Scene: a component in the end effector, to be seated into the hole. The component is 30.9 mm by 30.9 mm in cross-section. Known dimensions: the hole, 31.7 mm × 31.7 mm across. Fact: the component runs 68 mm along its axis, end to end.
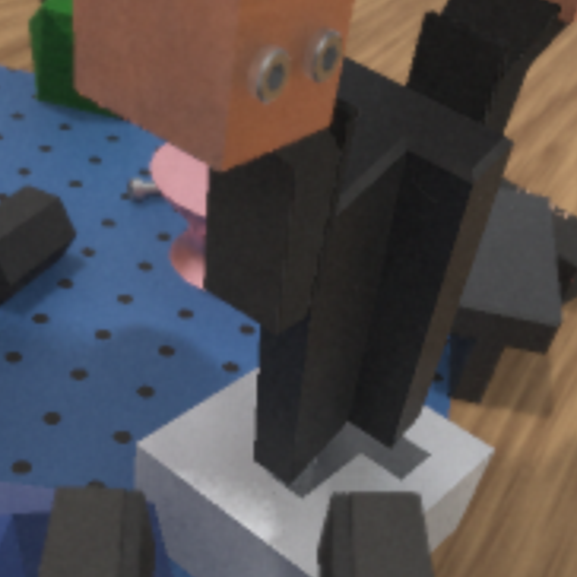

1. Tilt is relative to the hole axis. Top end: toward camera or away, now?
toward
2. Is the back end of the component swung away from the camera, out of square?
No
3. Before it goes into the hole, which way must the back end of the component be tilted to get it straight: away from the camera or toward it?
The back end must be tilted 14° away from the camera.
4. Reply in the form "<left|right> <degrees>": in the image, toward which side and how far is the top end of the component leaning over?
left 3
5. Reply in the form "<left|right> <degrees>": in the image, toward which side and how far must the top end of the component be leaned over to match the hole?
right 3
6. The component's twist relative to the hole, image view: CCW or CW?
CCW
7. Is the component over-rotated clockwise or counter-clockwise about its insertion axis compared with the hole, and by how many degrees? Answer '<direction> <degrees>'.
counter-clockwise 4
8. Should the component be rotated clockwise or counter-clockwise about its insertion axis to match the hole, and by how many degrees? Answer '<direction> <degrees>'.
clockwise 4
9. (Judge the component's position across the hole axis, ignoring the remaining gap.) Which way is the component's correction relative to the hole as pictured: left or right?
Right
